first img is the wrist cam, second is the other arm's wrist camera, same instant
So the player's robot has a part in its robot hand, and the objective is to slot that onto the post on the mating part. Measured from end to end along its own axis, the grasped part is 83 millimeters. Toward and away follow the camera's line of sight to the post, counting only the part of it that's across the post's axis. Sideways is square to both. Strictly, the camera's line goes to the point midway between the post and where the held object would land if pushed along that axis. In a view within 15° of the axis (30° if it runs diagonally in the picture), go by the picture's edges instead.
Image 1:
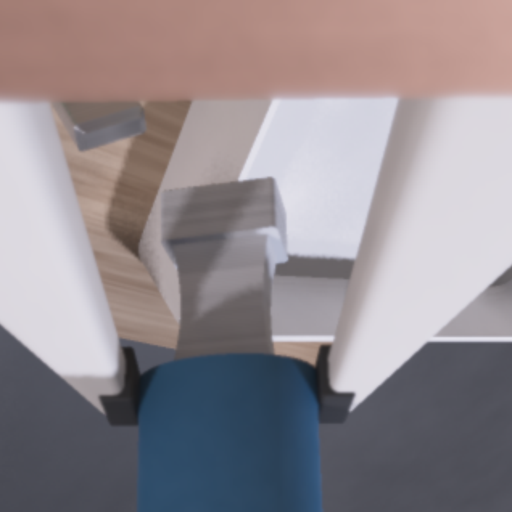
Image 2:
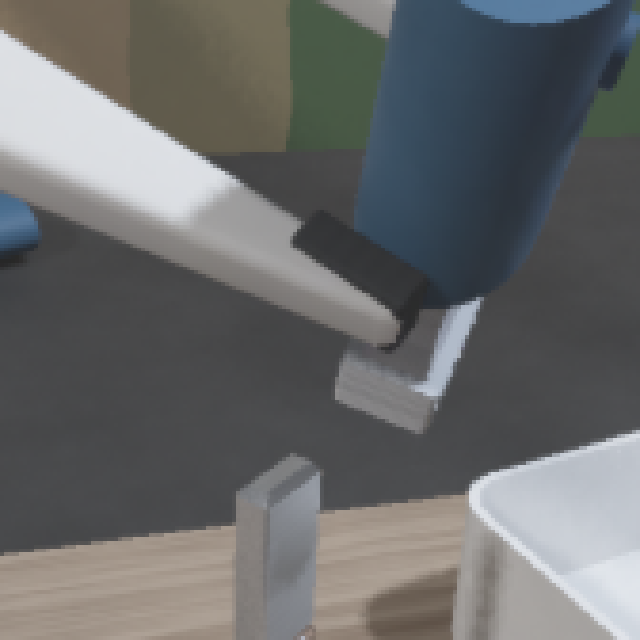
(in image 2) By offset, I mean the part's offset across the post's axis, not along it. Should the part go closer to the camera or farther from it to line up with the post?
Closer
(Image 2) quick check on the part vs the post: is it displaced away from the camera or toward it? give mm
away from the camera, 7.8 mm
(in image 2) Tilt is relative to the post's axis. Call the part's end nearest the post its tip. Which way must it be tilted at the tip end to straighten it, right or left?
right
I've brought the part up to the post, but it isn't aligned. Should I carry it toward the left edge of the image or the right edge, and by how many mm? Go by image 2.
The left edge, 18.1 mm
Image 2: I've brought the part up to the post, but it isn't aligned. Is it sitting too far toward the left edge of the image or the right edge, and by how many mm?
The right edge, 18.1 mm
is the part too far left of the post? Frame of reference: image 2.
no
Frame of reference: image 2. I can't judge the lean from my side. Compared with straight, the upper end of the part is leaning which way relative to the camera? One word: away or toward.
toward
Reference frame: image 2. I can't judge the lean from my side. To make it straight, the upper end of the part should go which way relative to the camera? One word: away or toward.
away
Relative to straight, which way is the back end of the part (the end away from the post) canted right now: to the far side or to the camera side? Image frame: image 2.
Camera side
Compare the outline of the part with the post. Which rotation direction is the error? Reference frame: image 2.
Counterclockwise
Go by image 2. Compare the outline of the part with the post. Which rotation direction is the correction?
Clockwise
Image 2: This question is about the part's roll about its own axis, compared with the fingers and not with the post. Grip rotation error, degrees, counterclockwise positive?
+12°
